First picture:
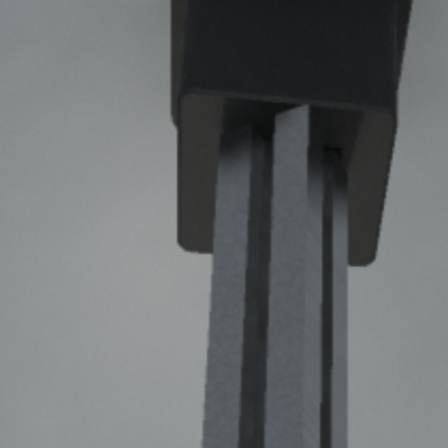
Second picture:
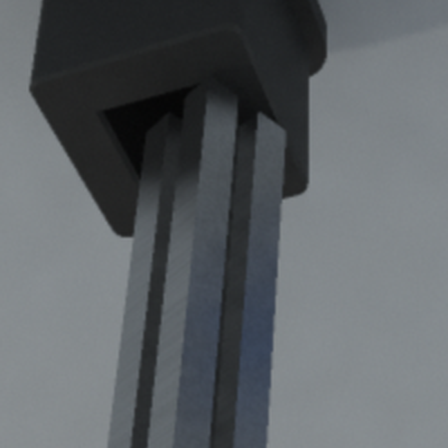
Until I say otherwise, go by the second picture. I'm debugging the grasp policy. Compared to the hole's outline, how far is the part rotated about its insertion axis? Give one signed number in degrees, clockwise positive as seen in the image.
-29°
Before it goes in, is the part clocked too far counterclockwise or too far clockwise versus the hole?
counterclockwise
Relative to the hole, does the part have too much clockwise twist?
No.
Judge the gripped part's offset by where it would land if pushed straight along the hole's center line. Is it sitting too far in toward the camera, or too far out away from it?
Too far in toward the camera
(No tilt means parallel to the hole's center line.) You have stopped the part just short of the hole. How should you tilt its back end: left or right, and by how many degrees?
Right, 2°
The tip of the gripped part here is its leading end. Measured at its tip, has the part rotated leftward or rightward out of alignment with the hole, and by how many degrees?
Rightward, 2°
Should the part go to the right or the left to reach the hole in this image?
The left
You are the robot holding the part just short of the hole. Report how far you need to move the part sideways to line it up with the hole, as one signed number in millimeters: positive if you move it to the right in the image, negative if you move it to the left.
-4.3 mm
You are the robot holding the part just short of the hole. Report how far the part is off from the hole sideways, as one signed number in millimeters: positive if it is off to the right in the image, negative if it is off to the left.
+4.3 mm
